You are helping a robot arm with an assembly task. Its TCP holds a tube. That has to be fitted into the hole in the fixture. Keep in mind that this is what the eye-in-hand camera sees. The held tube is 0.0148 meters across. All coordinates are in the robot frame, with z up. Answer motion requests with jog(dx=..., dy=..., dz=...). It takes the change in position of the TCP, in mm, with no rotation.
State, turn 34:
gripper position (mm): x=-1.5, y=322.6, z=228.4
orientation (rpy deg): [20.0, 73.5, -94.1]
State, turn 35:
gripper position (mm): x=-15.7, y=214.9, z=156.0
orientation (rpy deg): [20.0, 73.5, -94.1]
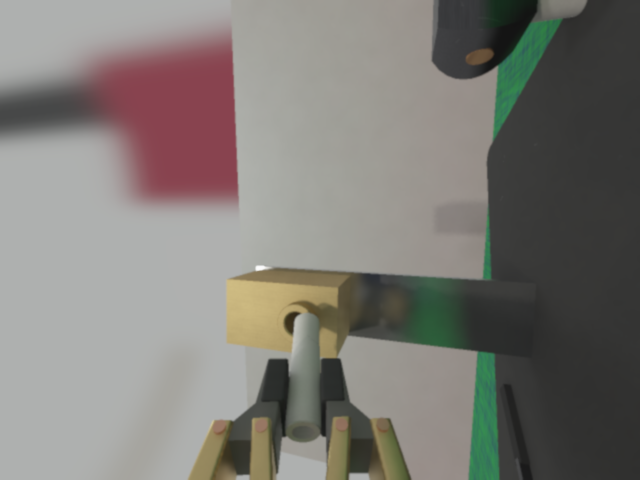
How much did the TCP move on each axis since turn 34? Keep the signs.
x=-14.2, y=-107.7, z=-72.4
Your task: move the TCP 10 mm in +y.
jog(dx=0.0, dy=10.0, dz=0.0)
